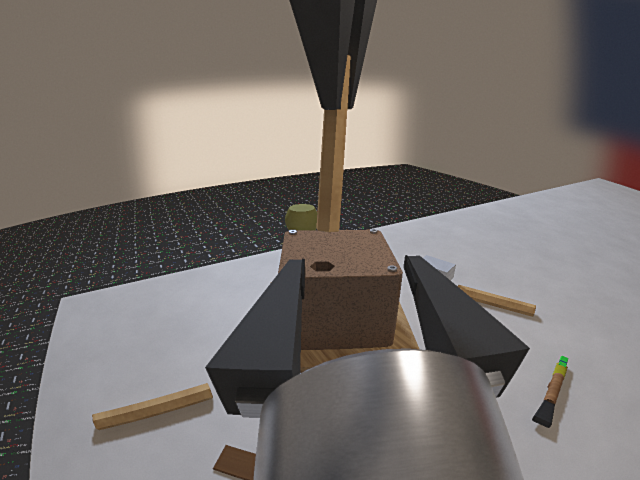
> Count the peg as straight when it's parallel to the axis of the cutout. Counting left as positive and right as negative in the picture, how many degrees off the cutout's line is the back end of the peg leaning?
-4°
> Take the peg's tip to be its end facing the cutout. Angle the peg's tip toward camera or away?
away
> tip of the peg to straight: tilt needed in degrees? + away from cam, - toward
+11°
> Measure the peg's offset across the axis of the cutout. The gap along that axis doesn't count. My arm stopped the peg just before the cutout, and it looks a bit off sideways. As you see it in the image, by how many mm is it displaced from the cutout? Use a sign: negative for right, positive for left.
-2.6 mm
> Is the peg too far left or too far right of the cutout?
right
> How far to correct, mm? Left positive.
2.6 mm
